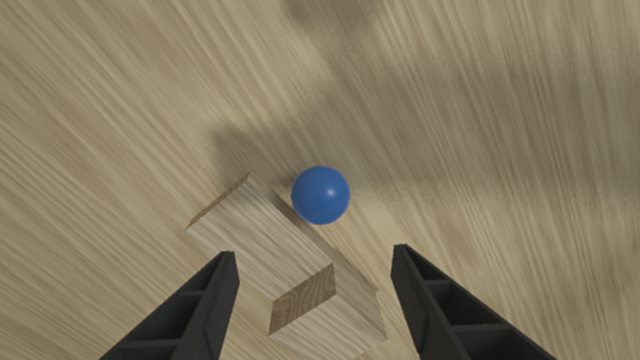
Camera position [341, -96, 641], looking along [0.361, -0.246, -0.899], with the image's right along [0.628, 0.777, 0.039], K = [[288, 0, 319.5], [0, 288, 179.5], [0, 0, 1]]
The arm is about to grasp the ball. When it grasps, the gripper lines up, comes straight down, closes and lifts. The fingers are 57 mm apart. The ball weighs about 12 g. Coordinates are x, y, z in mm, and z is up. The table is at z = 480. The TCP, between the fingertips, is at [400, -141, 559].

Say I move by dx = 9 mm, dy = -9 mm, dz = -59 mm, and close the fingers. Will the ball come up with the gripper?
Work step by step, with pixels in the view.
Open fingertips: [260, 210] and [359, 206]
Their height above the table: 19 mm
Way in: clear.
The fingers overlap it by 14 mm from their tips.
Width at the pads: 33 mm
Once gripped, the pads press on it about 10° from head-on.
Weight: about 12 g
Center of mass: [320, 195], 7 mm horizontally from the middle of where it's gripped
The pads can hold that.
Answer: Yes

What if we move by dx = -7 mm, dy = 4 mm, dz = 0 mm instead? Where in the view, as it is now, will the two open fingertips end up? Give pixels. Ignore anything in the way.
[231, 249] and [390, 243]

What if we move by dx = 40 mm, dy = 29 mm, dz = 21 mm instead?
[375, 340] and [545, 331]
